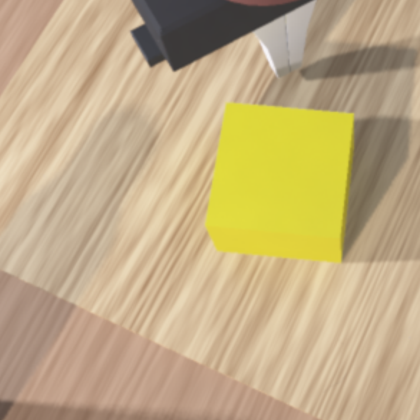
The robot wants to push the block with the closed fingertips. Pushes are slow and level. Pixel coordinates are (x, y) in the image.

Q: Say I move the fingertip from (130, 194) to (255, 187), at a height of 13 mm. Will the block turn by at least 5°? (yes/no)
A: no

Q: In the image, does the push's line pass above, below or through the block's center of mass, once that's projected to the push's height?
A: Through it

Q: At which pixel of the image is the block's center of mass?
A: (284, 183)

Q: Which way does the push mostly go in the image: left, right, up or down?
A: right
